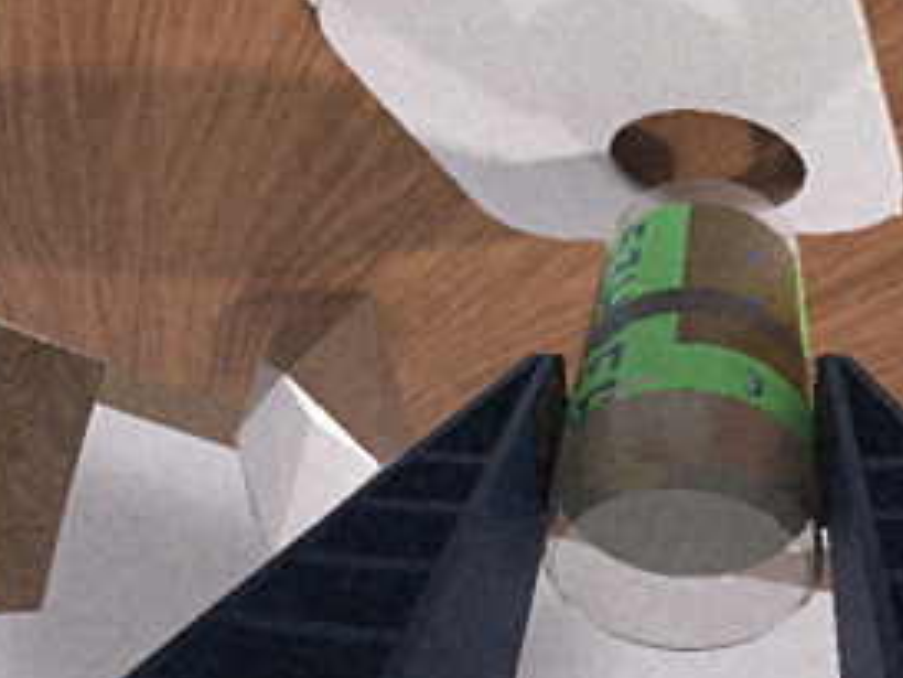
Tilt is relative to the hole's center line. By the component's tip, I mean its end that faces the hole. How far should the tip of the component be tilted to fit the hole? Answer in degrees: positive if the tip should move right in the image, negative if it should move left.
+1.9°
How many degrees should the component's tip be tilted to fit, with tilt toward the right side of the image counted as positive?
1.9°
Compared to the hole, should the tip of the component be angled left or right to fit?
Right.
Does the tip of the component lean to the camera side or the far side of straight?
It leans to the far side, by 33.6°.
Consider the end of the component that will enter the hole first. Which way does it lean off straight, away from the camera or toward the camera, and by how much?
Away from the camera, 33.6°
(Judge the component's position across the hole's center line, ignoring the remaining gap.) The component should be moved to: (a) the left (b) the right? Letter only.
a
